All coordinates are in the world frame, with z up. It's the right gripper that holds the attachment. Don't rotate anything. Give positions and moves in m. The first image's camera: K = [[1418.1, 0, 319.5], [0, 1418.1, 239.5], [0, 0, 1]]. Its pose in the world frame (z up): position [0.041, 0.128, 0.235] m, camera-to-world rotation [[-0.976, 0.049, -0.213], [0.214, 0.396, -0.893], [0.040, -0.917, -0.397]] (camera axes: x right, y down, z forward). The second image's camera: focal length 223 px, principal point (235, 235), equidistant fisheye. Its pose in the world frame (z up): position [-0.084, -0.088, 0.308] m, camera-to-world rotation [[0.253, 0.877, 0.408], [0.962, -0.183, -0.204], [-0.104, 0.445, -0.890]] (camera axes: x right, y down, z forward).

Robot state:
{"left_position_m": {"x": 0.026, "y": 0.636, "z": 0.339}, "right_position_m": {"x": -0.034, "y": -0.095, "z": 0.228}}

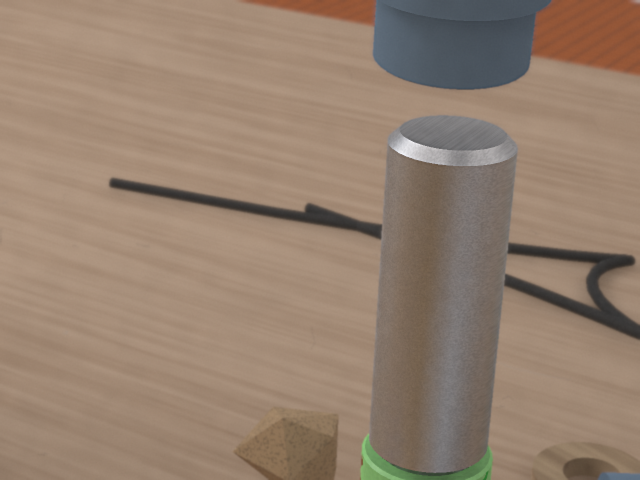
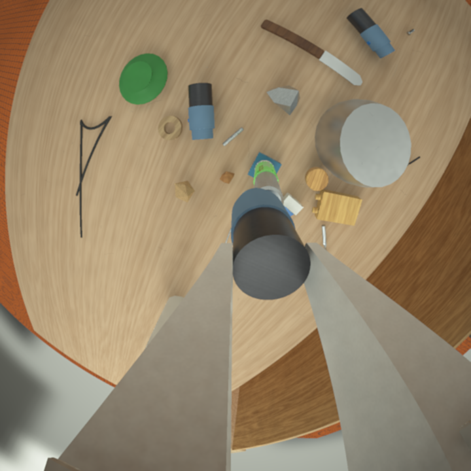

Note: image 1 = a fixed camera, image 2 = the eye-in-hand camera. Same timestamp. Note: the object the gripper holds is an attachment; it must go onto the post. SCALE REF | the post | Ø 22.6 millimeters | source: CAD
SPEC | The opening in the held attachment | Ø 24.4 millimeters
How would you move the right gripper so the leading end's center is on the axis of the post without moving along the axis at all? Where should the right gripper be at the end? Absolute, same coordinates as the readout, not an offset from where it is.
{"x": -0.033, "y": -0.087, "z": 0.228}
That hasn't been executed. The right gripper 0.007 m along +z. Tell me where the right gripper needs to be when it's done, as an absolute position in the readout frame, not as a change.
{"x": -0.034, "y": -0.095, "z": 0.235}
